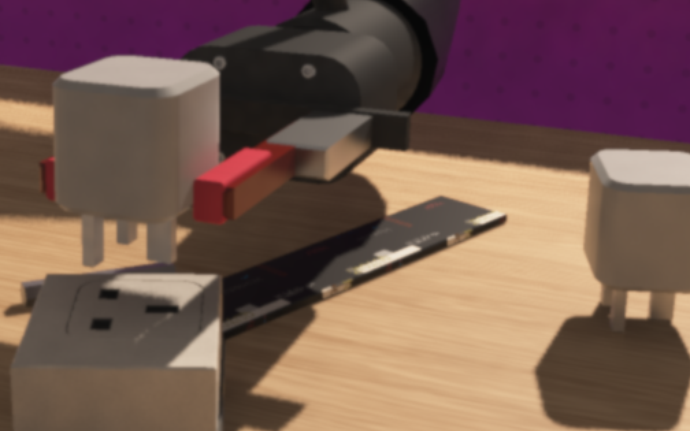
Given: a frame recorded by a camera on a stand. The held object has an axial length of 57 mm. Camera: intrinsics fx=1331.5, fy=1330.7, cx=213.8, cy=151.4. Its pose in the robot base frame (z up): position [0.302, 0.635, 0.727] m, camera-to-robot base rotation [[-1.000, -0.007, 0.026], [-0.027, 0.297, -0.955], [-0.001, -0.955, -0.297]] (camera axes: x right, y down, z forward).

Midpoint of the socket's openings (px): (137, 308)
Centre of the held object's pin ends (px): (138, 257)
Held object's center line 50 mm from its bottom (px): (137, 94)
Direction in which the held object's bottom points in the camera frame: [-0.01, 0.97, 0.26]
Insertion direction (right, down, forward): [0.00, 0.95, 0.30]
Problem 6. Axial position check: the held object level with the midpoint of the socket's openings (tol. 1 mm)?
No
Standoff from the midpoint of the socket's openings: 13.9 mm
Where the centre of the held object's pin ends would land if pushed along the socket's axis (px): (139, 300)
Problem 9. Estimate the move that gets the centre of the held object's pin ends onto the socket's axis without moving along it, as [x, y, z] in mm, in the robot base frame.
[0.2, 6.5, 0.0]
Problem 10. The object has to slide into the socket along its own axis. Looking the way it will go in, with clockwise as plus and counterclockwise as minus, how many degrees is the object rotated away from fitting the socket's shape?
+22°
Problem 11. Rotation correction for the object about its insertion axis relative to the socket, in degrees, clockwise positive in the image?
-22
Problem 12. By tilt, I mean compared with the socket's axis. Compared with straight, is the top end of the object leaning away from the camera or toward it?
Away
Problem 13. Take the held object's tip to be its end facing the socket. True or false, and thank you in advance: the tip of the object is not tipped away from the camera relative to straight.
True
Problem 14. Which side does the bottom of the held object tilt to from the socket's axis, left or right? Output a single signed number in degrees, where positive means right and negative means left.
-1
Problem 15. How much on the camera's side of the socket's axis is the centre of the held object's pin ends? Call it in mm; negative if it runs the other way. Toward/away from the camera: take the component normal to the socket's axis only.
-6.5
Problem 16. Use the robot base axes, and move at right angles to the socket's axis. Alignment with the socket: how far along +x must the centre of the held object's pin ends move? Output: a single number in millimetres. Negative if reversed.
0.2
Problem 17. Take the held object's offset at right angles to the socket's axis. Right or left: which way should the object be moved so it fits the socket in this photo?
left
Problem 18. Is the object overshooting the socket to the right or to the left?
right
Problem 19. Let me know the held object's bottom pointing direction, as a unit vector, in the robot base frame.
[0.01, 0.04, -1.00]
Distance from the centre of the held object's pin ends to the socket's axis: 6.5 mm
